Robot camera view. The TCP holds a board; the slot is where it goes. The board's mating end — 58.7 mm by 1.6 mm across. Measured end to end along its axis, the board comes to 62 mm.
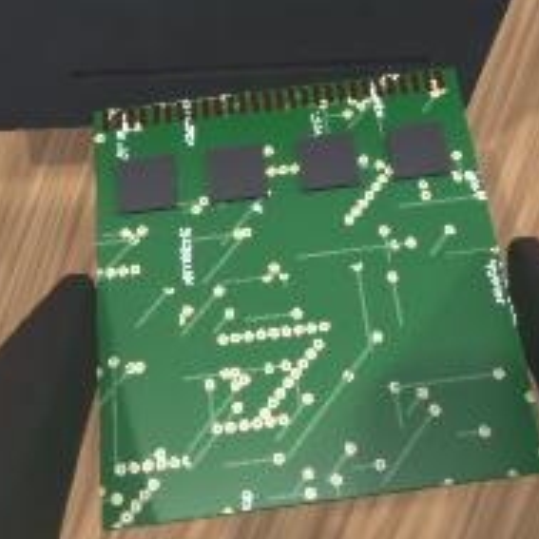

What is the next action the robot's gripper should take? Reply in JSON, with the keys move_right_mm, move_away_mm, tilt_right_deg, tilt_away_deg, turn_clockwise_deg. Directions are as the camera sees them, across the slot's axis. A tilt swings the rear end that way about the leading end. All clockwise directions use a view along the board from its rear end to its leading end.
{"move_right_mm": -2.7, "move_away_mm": 2.4, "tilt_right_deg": -3, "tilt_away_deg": 0, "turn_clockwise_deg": 4}
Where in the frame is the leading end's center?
(274, 91)
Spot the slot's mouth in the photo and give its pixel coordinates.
(256, 68)
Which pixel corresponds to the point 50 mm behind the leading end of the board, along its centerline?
(315, 403)
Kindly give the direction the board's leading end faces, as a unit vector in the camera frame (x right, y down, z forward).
[-0.12, -0.86, 0.49]
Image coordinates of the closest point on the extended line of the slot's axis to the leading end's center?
(258, 99)
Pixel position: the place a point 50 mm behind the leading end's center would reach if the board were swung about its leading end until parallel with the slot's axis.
(298, 405)
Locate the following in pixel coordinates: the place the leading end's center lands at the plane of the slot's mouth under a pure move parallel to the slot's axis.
(272, 60)
